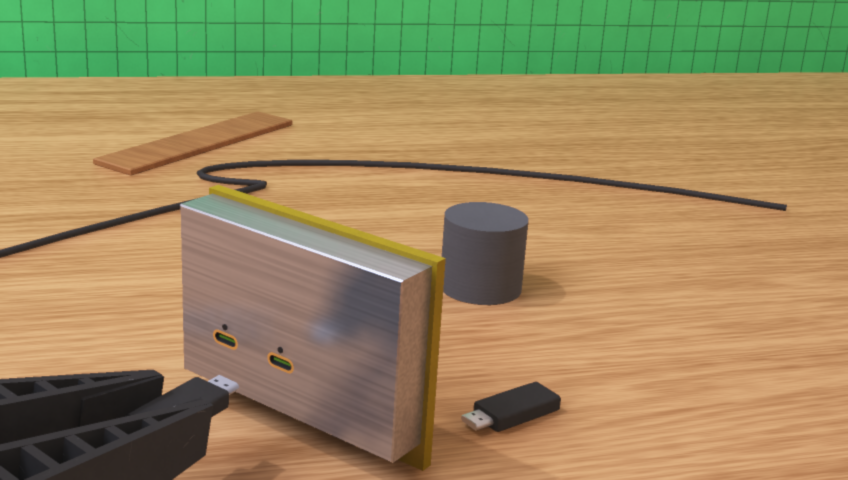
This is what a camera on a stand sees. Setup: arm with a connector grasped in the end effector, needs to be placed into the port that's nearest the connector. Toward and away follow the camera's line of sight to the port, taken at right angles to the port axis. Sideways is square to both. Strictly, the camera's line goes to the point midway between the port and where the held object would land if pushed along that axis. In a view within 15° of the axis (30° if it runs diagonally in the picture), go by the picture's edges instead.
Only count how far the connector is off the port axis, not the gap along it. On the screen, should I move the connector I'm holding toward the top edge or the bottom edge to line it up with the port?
bottom

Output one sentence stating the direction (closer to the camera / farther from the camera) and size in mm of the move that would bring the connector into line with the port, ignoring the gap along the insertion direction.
Move it 2.0 mm closer to the camera.
